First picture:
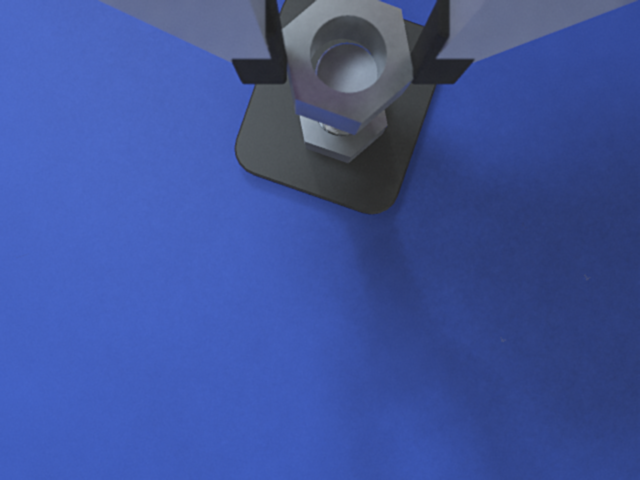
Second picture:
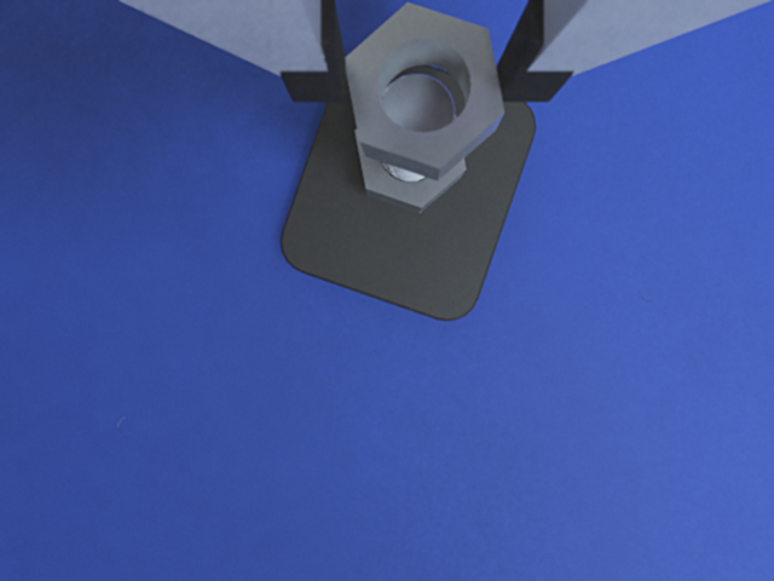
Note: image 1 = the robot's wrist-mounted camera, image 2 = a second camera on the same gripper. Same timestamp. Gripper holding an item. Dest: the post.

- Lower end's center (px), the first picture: (342, 73)
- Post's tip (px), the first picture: (347, 74)
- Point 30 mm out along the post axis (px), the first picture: (355, 24)
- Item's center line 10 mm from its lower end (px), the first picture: (346, 59)
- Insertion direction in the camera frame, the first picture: [0.00, 0.00, 1.00]
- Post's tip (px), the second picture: (416, 111)
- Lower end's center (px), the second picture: (423, 106)
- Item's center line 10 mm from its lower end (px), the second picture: (423, 91)
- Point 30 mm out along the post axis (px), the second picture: (425, 58)
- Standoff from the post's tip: 2 mm
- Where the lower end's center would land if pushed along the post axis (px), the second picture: (422, 109)
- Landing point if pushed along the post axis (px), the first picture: (342, 76)

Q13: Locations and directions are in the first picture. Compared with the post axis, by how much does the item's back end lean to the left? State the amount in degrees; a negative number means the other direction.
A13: -3
